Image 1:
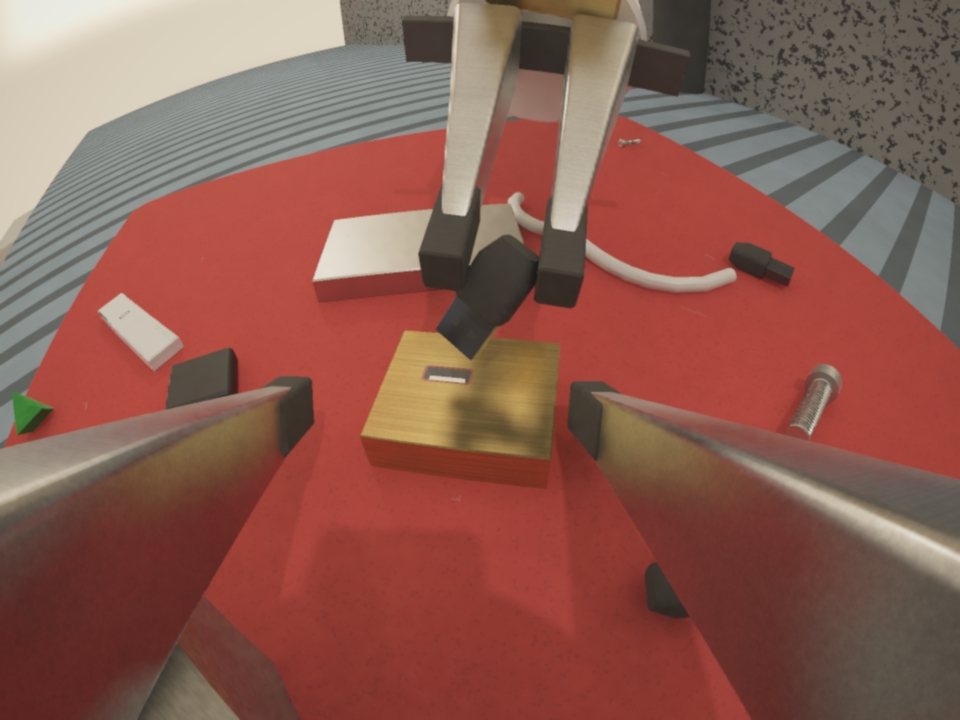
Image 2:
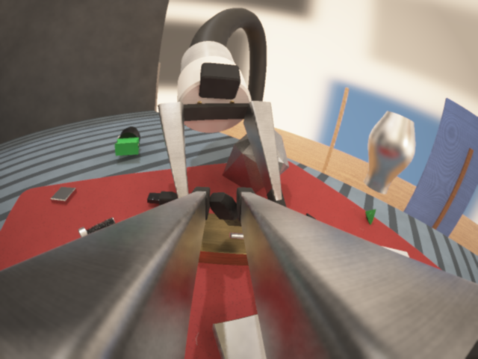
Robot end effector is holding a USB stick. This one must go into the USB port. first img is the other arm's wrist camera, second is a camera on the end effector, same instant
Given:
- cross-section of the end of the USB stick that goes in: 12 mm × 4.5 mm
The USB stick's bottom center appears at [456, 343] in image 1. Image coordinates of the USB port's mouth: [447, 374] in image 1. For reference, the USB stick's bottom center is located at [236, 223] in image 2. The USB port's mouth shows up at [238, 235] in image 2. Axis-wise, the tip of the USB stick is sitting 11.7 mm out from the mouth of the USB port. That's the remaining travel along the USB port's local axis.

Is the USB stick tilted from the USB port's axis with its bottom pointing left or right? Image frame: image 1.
Left
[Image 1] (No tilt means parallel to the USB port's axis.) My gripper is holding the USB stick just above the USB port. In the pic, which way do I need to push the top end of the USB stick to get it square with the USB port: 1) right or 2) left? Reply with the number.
2
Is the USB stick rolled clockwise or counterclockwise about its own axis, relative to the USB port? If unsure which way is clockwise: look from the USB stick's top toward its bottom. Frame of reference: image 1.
Clockwise
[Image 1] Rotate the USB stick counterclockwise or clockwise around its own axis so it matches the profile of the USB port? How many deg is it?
Counterclockwise, 22°
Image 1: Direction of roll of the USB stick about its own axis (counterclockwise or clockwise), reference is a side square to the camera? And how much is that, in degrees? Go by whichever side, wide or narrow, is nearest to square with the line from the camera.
Clockwise, 14°
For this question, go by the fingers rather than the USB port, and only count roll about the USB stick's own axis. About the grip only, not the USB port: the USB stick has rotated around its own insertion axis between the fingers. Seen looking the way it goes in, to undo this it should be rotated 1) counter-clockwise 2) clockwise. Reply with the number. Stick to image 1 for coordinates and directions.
1
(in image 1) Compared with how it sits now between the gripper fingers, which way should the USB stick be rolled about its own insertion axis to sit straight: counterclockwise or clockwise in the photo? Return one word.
counterclockwise
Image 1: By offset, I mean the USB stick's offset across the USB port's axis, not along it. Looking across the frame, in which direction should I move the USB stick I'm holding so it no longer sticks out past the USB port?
To the left.
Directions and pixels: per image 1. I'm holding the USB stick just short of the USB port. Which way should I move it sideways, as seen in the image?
Left.
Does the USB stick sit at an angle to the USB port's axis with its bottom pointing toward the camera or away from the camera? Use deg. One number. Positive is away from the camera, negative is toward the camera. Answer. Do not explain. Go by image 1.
-5
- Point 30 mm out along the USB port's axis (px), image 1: [436, 281]
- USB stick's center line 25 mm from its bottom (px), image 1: [510, 263]
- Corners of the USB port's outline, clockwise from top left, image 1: [427, 366], [471, 370], [468, 383], [423, 378]
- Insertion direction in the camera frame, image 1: [0.04, 0.72, 0.69]
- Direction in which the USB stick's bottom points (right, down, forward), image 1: [-0.51, 0.71, 0.49]
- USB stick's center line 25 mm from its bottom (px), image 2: [220, 201]
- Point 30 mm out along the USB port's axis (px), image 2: [245, 202]
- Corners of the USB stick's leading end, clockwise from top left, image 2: [229, 220], [245, 221], [243, 226], [227, 225]
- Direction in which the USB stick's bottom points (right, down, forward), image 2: [0.37, 0.67, 0.64]
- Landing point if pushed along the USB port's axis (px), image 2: [234, 235]
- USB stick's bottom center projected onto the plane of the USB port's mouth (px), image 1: [459, 375]
